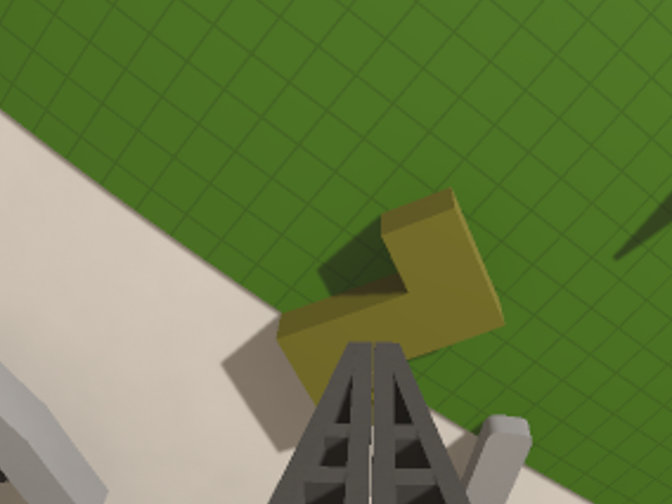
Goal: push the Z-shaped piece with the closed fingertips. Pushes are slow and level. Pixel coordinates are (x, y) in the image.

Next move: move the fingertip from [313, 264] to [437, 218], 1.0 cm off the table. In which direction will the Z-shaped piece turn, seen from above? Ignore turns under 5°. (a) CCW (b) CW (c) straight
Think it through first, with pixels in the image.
In the image, it goes mostly right.
The center of mass is at [389, 320].
The push's line passes above the center of mass.
Pushing right, above the center of mass, turns it clockwise.
Answer: b
